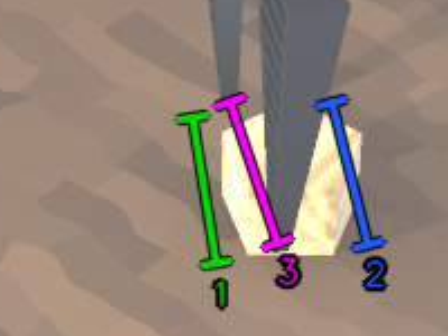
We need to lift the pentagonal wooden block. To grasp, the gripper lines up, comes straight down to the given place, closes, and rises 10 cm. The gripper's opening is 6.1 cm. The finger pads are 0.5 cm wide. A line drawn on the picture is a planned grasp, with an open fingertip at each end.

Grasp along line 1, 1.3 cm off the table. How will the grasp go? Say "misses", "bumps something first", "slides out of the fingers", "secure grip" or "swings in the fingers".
misses
